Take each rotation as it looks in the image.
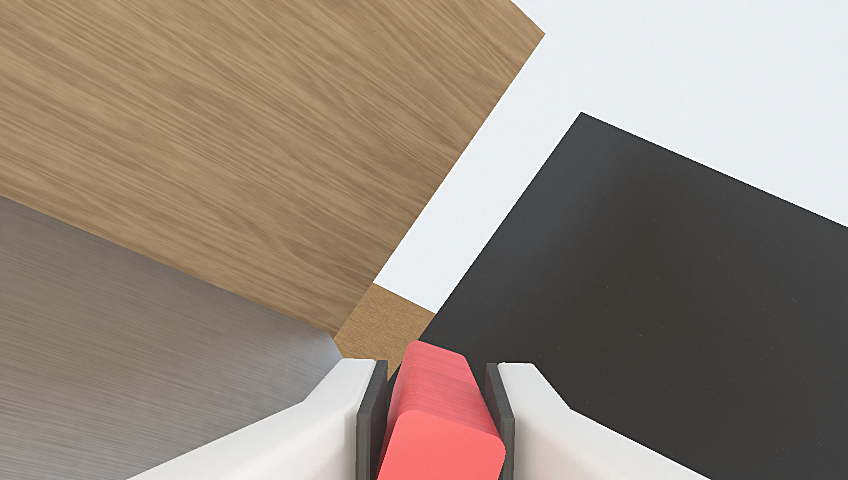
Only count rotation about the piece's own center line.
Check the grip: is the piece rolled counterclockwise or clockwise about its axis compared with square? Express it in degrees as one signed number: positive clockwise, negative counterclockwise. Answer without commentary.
+17
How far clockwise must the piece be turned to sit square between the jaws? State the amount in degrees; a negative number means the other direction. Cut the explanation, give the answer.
-17
